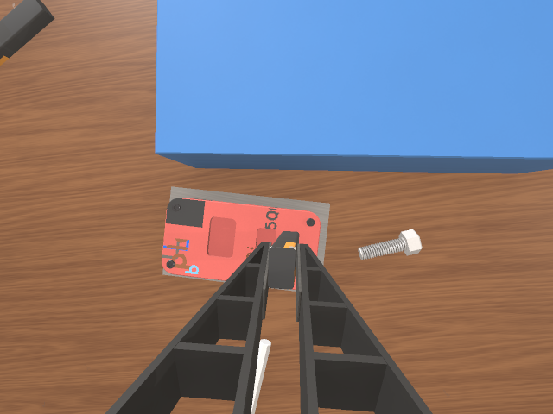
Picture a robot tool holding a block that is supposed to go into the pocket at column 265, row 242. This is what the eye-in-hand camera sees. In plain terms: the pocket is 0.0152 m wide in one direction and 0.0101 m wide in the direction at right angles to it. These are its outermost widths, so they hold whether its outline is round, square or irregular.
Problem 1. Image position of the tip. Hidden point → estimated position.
[289, 244]

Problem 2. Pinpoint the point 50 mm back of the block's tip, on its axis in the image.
[282, 266]

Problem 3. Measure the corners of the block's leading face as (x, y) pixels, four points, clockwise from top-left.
[281, 230], [299, 231], [298, 259], [280, 257]

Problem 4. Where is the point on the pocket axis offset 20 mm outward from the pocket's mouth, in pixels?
[261, 248]

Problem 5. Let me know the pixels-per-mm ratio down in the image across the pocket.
1.9

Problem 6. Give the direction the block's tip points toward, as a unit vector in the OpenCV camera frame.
[0.11, -0.03, 0.99]

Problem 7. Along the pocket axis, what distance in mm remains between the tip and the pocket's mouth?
Unclear from nearly end-on: probably 0 to 14 mm. A look from the side would help.

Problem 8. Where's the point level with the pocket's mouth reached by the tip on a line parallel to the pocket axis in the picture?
[290, 244]

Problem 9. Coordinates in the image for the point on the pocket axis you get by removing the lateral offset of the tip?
[265, 243]

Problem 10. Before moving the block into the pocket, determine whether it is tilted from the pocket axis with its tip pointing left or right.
right

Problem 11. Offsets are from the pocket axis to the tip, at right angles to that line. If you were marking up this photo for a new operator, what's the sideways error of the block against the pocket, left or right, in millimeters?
Right, 12.9 mm

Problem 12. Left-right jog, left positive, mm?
12.9 mm

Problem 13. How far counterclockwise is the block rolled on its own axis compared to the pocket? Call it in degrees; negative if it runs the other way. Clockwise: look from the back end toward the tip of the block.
+3
